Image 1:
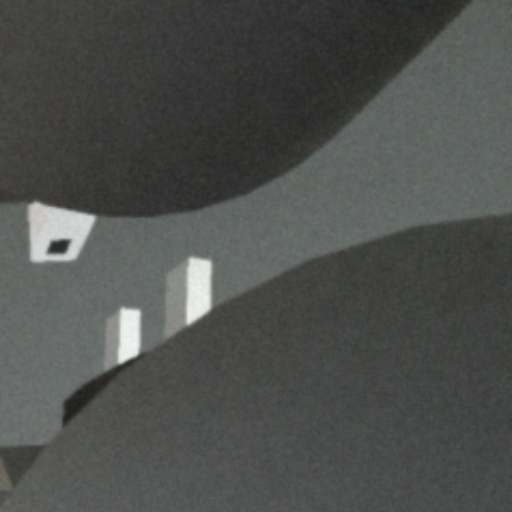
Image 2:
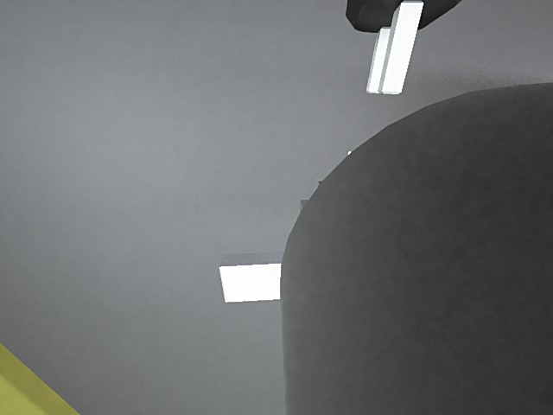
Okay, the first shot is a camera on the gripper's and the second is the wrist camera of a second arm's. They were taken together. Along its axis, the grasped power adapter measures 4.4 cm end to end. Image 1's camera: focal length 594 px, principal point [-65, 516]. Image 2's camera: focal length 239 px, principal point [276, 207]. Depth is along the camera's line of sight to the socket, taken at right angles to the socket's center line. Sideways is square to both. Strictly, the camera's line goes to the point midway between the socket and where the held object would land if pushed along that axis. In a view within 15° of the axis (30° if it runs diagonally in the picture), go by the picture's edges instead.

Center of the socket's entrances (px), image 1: [68, 222]
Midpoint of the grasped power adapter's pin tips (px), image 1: [152, 291]
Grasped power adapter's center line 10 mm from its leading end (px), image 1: [150, 343]
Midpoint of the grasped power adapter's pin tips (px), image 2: [379, 93]
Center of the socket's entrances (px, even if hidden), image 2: [373, 161]
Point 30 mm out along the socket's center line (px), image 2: [384, 77]
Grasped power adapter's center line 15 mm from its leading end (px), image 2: [394, 26]
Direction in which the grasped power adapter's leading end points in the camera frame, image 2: [-0.05, 0.89, 0.45]
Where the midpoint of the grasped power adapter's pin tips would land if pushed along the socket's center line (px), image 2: [368, 181]
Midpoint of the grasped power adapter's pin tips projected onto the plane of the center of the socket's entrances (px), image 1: [143, 158]
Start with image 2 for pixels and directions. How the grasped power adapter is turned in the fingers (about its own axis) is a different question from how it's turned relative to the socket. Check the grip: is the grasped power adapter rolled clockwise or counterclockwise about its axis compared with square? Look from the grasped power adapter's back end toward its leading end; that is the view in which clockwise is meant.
Clockwise
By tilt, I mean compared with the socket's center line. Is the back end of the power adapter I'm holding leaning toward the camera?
No.
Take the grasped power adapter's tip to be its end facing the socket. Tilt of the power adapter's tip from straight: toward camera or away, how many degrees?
Toward, 2°
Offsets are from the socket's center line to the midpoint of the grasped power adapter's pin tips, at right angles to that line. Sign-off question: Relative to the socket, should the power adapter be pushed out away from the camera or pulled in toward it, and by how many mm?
Out away from the camera, 23.6 mm
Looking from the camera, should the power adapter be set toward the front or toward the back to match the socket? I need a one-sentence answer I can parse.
It should be set toward the back.
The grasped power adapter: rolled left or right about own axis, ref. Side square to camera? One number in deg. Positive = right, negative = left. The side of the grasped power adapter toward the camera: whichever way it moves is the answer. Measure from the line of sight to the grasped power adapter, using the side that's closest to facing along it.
10
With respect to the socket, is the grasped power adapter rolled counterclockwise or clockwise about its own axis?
Clockwise
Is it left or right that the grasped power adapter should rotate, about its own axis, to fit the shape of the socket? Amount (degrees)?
Right, 11°
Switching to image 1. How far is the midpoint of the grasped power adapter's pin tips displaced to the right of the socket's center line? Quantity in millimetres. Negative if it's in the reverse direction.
15.5
